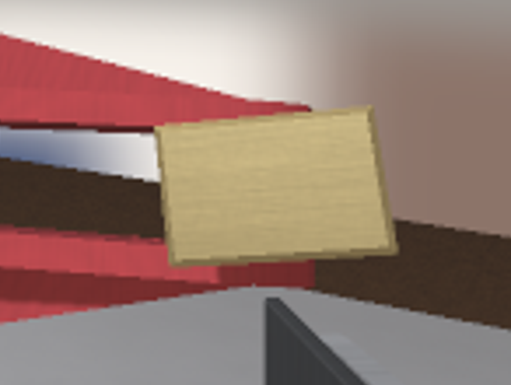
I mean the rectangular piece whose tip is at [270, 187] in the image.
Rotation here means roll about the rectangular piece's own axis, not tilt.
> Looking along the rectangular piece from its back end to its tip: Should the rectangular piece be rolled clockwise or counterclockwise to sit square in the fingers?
counterclockwise
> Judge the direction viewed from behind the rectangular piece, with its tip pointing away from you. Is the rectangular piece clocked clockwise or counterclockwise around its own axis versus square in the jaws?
clockwise
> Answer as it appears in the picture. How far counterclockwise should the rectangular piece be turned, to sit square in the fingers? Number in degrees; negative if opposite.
-7.9
